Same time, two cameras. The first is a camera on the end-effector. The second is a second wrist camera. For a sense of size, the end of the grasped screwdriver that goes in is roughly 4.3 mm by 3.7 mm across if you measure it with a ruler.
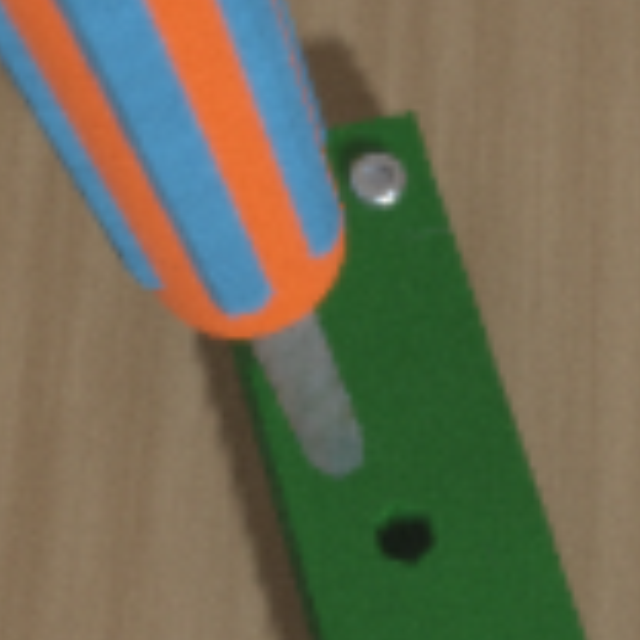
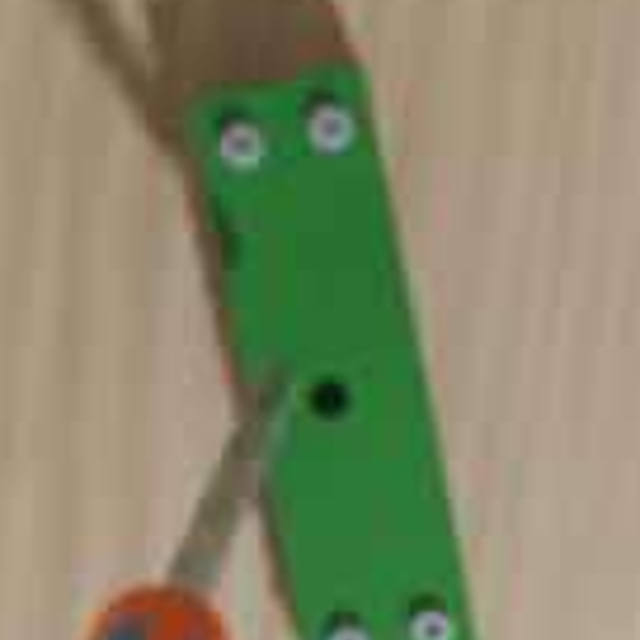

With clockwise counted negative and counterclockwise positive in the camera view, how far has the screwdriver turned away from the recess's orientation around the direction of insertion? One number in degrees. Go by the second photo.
-12°
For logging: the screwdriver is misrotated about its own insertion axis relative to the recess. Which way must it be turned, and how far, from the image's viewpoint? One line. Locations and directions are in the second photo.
counterclockwise 12 degrees
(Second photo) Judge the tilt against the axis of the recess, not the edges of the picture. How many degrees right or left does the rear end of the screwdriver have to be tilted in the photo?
9° right.
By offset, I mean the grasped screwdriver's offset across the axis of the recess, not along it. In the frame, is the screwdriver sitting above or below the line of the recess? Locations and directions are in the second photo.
Above
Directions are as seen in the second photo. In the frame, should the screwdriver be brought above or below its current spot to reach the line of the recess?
Below
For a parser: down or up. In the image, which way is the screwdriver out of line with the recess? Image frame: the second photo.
up
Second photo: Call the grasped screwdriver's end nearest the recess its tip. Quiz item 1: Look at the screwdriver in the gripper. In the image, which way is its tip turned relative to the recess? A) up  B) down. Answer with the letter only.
A
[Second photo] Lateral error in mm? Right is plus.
-5.2 mm
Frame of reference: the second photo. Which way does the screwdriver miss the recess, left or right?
left
